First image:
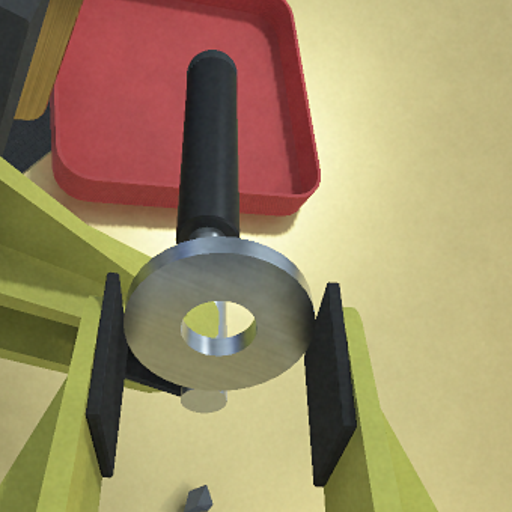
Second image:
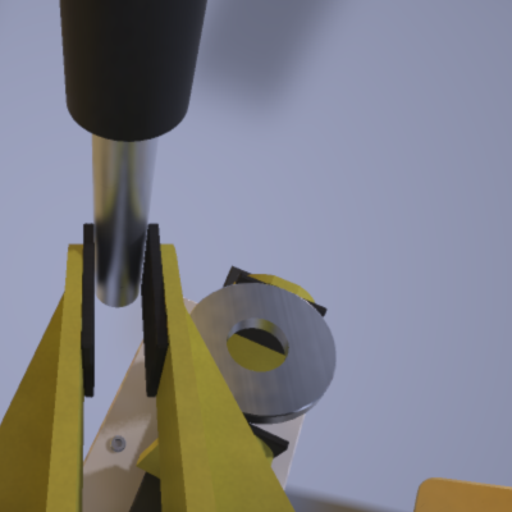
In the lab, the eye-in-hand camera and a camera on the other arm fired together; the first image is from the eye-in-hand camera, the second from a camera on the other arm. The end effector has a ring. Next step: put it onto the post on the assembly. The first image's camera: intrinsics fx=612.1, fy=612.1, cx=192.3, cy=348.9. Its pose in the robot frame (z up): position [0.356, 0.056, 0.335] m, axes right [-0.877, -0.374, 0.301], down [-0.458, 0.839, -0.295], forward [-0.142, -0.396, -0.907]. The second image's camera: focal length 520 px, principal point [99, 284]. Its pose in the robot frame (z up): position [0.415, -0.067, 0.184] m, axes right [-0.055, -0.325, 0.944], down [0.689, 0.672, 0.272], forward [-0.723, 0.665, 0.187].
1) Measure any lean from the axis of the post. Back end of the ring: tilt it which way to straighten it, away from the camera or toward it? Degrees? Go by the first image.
Away from the camera, 7°
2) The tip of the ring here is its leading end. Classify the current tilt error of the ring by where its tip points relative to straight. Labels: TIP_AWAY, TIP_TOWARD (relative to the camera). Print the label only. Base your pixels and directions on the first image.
TIP_AWAY
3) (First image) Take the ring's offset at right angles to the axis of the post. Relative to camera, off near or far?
Near
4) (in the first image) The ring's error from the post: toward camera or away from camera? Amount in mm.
Toward camera, 33.0 mm.
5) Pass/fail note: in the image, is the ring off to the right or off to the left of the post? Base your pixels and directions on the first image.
Off to the right
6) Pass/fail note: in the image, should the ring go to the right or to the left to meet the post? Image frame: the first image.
To the left
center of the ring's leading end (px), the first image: [218, 311]
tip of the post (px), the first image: [203, 400]
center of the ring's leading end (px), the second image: [257, 344]
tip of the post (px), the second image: [117, 287]
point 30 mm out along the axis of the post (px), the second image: [114, 344]
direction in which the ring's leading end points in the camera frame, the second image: [-0.11, -0.56, -0.82]
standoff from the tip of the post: 0.0023 m
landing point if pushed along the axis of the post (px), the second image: [260, 339]
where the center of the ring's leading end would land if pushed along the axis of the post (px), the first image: [218, 302]
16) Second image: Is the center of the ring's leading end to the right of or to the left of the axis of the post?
right
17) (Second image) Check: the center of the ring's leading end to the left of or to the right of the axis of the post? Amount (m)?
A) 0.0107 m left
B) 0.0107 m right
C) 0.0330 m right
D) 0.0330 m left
C
